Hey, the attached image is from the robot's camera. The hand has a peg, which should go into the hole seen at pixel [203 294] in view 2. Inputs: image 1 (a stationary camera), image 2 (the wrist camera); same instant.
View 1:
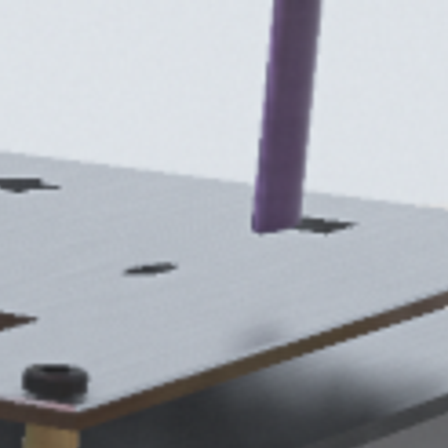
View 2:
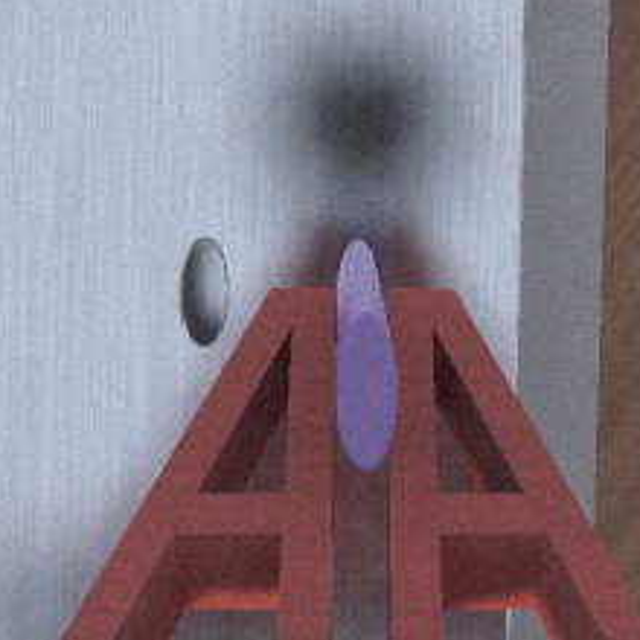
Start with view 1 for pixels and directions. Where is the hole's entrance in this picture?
(149, 268)
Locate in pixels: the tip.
(275, 228)
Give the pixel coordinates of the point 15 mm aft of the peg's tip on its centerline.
(289, 87)
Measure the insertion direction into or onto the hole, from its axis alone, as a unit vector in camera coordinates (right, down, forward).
[-0.02, 0.94, 0.34]
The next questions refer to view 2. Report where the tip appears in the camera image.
(357, 293)
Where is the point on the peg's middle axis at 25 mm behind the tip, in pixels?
(361, 331)
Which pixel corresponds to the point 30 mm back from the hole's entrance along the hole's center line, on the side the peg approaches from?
(166, 335)
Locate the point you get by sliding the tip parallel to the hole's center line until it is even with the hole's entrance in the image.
(358, 286)
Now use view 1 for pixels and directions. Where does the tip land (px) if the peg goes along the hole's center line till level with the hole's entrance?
(270, 284)
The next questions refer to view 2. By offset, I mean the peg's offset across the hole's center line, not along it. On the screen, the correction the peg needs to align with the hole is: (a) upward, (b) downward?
(b) downward
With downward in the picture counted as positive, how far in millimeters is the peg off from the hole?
-0.7 mm
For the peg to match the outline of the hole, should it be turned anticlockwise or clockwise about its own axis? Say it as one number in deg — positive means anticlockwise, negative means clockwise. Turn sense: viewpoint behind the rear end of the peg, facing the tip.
-1
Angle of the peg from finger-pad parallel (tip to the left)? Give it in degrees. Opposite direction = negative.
1
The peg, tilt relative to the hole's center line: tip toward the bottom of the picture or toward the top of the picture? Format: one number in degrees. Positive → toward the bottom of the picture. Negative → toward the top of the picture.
-1
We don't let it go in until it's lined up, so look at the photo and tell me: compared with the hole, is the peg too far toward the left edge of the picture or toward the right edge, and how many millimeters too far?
Toward the right edge, 14.2 mm
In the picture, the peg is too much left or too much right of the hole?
Too much right
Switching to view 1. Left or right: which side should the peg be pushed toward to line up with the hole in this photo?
left
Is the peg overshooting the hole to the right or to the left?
right
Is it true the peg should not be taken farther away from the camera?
No
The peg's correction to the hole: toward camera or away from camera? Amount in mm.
Away from camera, 5.6 mm.
